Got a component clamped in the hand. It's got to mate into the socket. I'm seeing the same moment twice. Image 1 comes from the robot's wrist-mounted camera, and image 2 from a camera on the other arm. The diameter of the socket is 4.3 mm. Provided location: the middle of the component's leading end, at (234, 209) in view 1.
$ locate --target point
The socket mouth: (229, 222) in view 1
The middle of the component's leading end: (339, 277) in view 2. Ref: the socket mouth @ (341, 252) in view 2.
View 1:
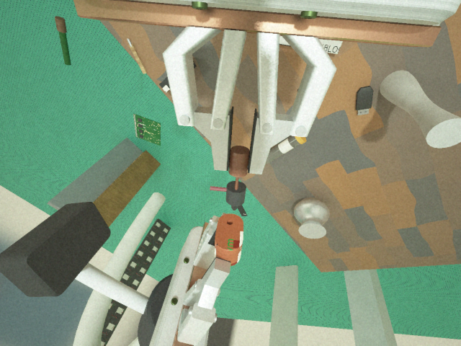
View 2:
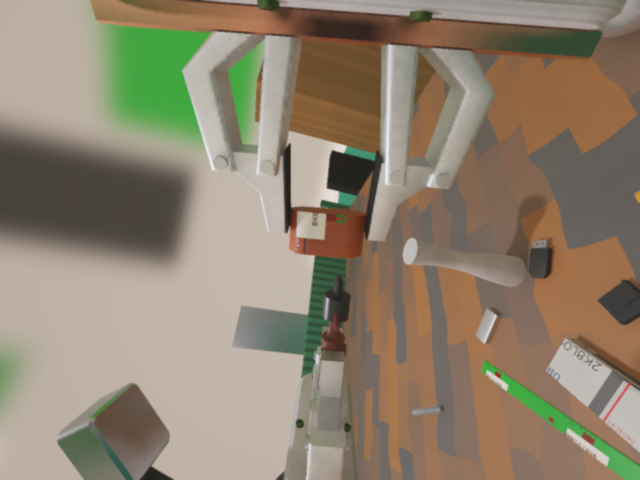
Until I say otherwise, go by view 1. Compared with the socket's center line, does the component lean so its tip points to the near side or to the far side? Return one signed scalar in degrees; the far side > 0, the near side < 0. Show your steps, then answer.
Tip at (234, 209)
30 mm back along its center line: (238, 170)
If it were straight, that would be at (238, 170)
The difference has a component of 0.0 px to the far side
At about 0.97 px/mm, that's 0.0 / 0.97 = 0.0 mm
Its rear end leans asin(0.0 / 30) = 0° that way
So: 0

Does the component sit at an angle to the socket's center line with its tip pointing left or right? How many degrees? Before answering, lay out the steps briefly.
Tip at (234, 209)
30 mm back along its center line: (238, 170)
If it were straight, that would be at (238, 170)
The difference has a component of 0.0 px right
At about 1.8 px/mm, that's 0.0 / 1.8 = 0.0 mm
Its rear end leans asin(0.0 / 30) = 0° that way
So: 0°

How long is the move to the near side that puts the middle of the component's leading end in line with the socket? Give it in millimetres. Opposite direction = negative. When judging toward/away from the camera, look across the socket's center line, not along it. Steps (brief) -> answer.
View 1: tip at (234, 209), socket at (229, 222)
View 2: tip at (339, 277), socket at (341, 252)
Let g be the gap along the axis, d the offset away from view 1's camera, and s the offset to the right in view 1
s ≈ 2.0 mm
In view 1 it looks 8.1 mm out along the axis: 0.68 g + 0.74 d - 0.01 s = 8.1
In view 2 it looks 10.7 mm out along the axis: 0.96 g - 0.01 d - 0.28 s = 10.7
Solving: g = 11.7 mm, d = 0.2 mm
So: 0.2
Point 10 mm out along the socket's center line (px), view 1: (230, 211)
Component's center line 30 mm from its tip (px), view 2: (333, 338)
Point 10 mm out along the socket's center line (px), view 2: (339, 274)
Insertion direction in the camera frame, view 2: [0.08, -0.97, -0.25]
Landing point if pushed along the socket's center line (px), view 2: (341, 250)
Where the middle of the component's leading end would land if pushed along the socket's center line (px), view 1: (232, 222)
